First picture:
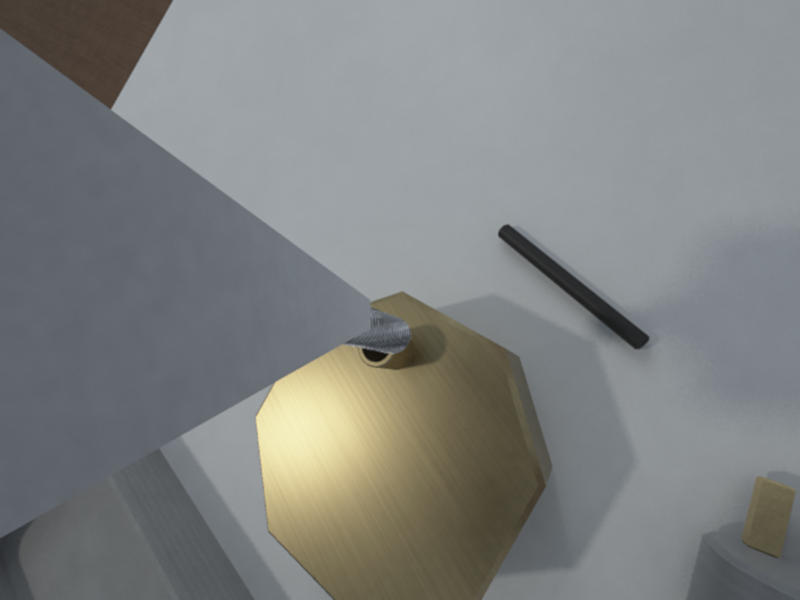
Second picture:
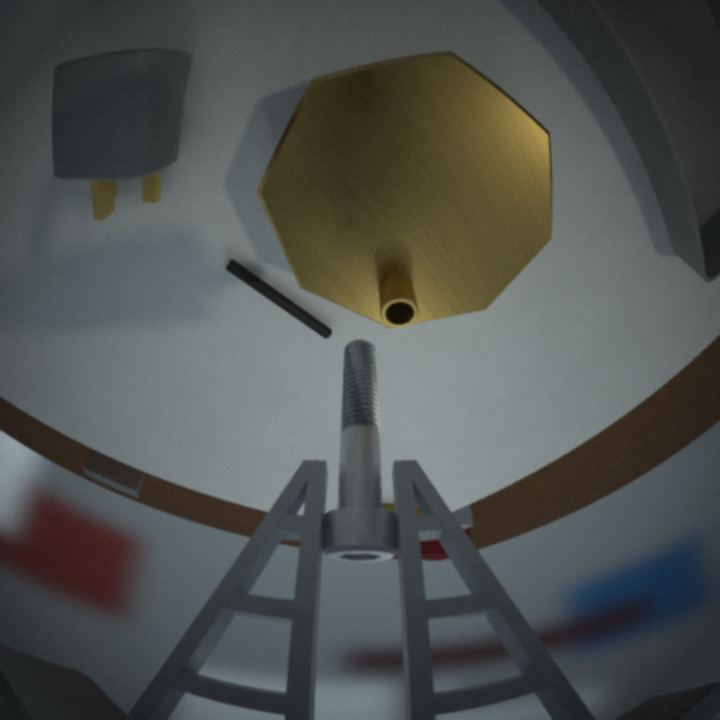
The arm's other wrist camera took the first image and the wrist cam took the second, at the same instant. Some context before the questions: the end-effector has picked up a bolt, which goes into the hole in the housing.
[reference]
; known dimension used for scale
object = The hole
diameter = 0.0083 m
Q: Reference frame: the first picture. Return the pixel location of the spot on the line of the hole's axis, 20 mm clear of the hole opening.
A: (335, 337)
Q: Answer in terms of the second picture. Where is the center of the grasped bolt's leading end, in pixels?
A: (360, 350)
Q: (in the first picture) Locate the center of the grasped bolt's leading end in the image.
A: (394, 335)
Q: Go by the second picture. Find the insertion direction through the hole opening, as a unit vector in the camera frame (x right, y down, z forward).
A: [0.01, -0.71, 0.70]
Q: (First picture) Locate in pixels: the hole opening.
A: (376, 346)
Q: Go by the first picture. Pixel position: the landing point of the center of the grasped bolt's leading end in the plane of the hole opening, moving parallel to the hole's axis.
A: (416, 342)
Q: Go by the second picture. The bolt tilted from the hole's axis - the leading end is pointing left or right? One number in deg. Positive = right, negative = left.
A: 0
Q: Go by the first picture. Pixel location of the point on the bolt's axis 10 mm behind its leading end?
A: (374, 329)
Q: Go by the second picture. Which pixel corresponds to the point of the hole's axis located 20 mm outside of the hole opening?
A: (406, 365)
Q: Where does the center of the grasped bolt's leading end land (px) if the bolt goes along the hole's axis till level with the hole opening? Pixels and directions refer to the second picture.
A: (360, 316)
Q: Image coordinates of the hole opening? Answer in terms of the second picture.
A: (399, 313)
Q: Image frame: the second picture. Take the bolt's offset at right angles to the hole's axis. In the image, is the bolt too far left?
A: Yes
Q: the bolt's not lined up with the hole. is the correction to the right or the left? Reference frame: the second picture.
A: to the right
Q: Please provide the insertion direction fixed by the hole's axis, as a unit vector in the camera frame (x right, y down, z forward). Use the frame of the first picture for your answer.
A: [0.38, 0.20, 0.90]
